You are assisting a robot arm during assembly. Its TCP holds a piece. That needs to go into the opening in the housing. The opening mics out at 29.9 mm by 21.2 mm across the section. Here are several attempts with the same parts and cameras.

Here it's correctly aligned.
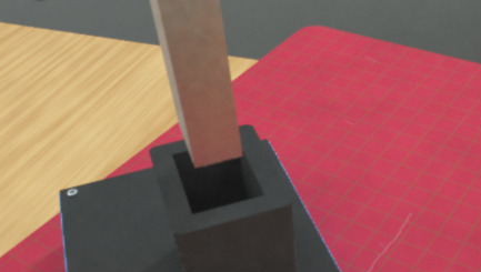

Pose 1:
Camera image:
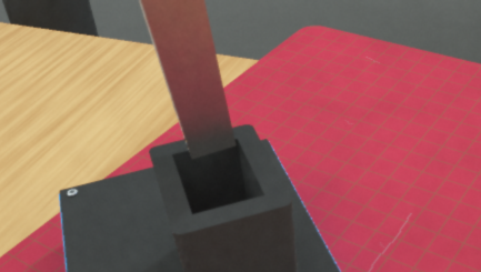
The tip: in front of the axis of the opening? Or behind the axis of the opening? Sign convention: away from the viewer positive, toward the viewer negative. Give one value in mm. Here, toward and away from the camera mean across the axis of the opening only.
+10.6
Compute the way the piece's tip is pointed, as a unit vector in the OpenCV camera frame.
[0.07, 0.52, 0.85]

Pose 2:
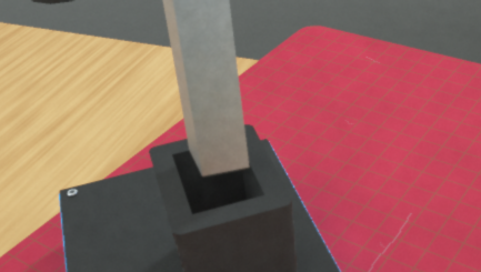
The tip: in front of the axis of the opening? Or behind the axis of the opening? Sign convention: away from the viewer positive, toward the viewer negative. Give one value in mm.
+0.2
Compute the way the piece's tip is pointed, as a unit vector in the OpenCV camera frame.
[0.07, 0.84, 0.53]

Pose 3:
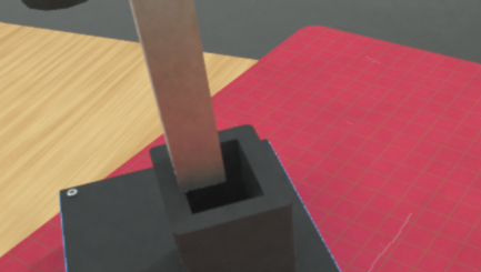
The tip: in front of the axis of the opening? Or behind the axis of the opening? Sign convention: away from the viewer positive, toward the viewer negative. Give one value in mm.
+3.5
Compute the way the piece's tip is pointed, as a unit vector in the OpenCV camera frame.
[0.06, 0.68, 0.73]

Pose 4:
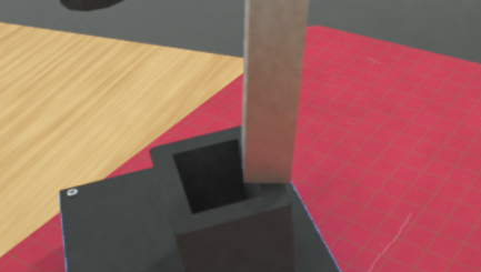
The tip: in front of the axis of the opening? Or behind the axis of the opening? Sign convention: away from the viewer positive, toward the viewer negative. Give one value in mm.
+0.2
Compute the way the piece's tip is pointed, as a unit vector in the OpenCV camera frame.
[-0.08, 0.72, 0.69]

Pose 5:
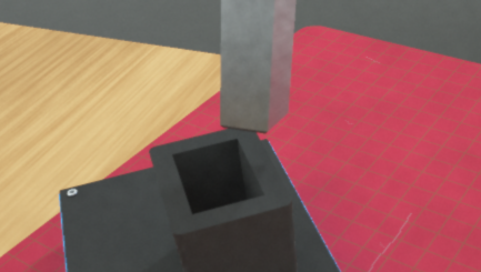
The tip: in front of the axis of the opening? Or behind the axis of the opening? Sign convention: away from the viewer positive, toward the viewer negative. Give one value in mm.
+0.8
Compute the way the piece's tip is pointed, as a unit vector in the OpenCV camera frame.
[-0.07, 0.88, 0.47]

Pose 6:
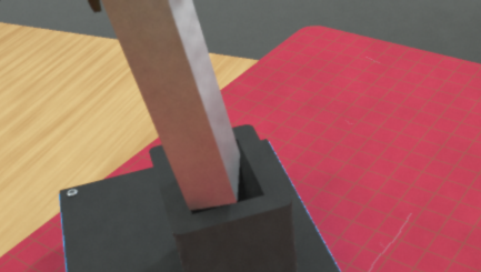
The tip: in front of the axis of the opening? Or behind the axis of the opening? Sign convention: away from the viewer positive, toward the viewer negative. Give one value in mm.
-7.2
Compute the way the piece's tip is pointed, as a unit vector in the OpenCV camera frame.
[0.19, 0.68, 0.70]

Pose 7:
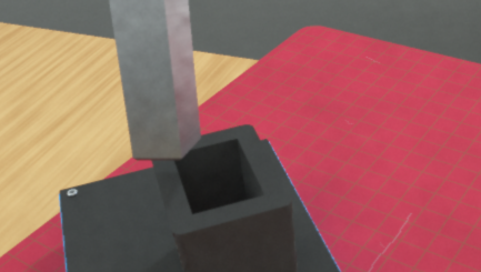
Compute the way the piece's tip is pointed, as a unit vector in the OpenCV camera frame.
[0.03, 0.90, 0.43]
